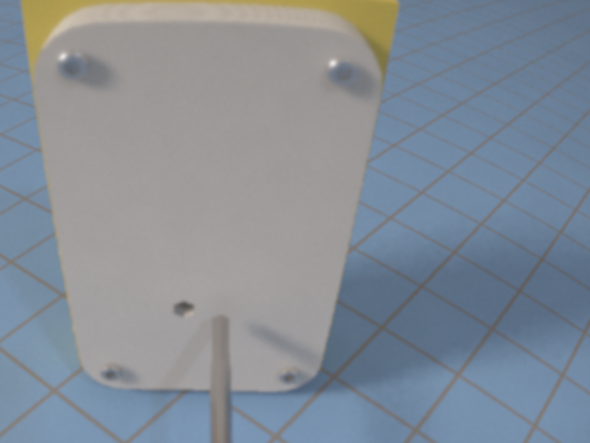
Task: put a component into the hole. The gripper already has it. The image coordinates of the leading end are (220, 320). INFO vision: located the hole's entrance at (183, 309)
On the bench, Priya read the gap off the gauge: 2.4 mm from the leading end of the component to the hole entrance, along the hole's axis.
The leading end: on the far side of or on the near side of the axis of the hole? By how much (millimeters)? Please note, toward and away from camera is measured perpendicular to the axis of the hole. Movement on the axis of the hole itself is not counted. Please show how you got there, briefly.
Leading end at (220, 320), hole at (183, 309)
Gap along the axis ≈ 2.4 mm
Pushed straight in, it lands at (220, 310)
Its miss has a component of 0.3 px to the far side
Scale that way ≈ 4.36 px/mm
Offset = 0.3 / 4.36 = 0.1 mm
Answer: far side, 0.1 mm

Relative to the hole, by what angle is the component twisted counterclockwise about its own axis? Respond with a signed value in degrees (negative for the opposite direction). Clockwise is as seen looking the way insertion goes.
1

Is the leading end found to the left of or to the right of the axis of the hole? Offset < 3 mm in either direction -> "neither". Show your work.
Leading end at (220, 320), hole at (183, 309)
Gap along the axis ≈ 2.4 mm
Pushed straight in, it lands at (220, 310)
Its miss has a component of 36.4 px right
Scale that way ≈ 6.08 px/mm
Offset = 36.4 / 6.08 = 6.0 mm
Answer: right
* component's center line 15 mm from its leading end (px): (220, 391)
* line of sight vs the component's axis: 45°
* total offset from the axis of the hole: 6.0 mm
